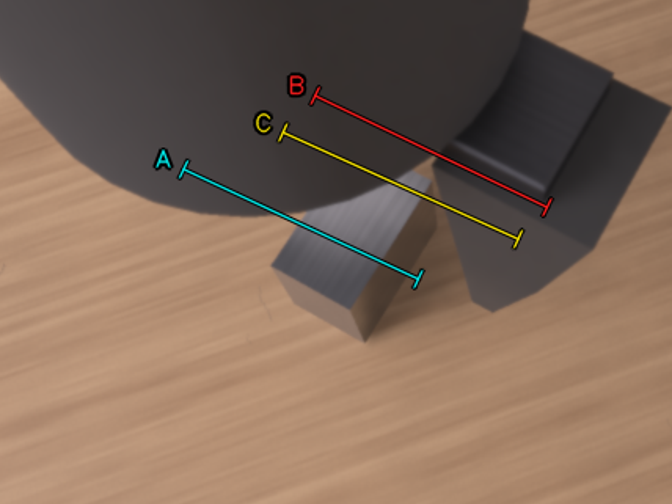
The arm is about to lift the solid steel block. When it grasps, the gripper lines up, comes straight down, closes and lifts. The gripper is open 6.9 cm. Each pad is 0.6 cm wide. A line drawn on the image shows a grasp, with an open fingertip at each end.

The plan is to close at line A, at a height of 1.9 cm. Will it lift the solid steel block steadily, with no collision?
Yes
